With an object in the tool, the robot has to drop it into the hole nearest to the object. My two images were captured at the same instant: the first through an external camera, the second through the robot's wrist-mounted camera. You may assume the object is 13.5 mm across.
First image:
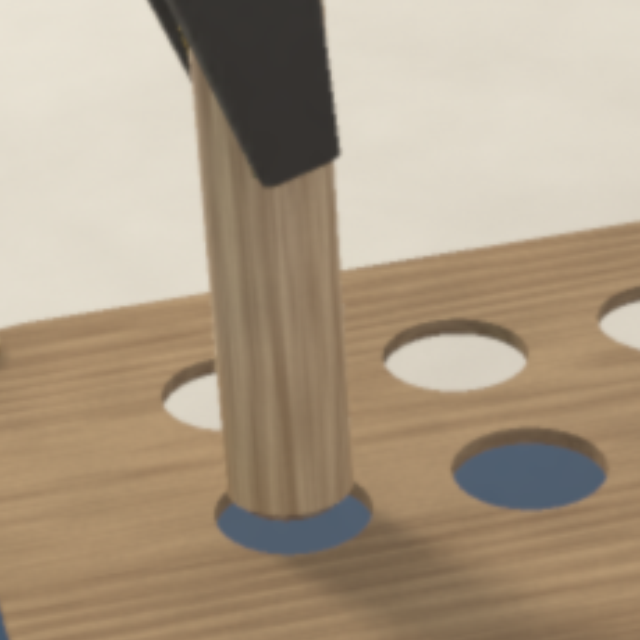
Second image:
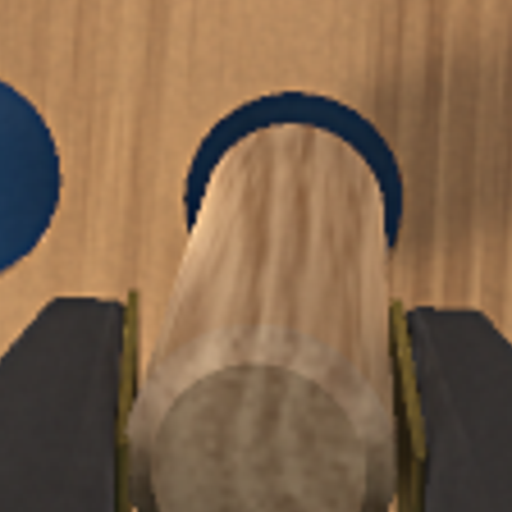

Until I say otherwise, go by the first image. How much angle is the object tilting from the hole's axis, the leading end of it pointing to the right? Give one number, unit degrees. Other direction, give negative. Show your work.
Leading end at (290, 496)
30 mm back along its center line: (271, 237)
If it were straight, that would be at (277, 245)
The difference has a component of 4.6 px to the left
At about 9.92 px/mm, that's 4.6 / 9.92 = 0.5 mm
Its back end leans asin(0.5 / 30) = 1° that way, so its leading end points to the right
=> +1
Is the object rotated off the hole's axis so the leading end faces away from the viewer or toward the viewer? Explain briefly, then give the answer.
If it were straight, the object would be seen about 58° from end-on
It's seen about 61° from end-on
Its back end leans 61 - 58 = 3° away from the viewer, so its leading end points toward the viewer
=> toward
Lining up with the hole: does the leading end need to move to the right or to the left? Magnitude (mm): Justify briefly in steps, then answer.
Leading end at (290, 496), hole at (293, 510)
Gap along the axis ≈ 1.7 mm
Pushed straight in, it lands at (291, 510)
Its miss has a component of 1.7 px to the left
Scale that way ≈ 9.38 px/mm
Offset = 1.7 / 9.38 = 0.2 mm
=> 0.2 mm right
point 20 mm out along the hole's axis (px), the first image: (284, 346)
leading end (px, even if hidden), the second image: (294, 210)
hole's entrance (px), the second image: (294, 203)
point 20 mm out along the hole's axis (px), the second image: (305, 270)
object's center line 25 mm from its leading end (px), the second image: (282, 297)
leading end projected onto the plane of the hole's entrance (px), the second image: (293, 205)
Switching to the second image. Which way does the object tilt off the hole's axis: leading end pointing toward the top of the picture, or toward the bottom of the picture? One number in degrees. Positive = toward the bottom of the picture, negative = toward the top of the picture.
0
